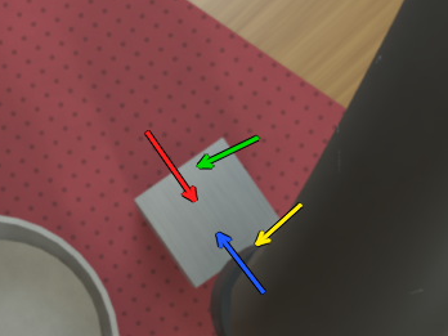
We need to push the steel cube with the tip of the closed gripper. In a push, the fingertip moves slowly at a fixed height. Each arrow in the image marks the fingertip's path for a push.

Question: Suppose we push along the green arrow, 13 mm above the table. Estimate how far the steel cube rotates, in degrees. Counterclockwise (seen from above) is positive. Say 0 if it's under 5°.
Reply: 34

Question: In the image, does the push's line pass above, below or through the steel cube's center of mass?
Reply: Above it

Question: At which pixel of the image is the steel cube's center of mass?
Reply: (206, 215)
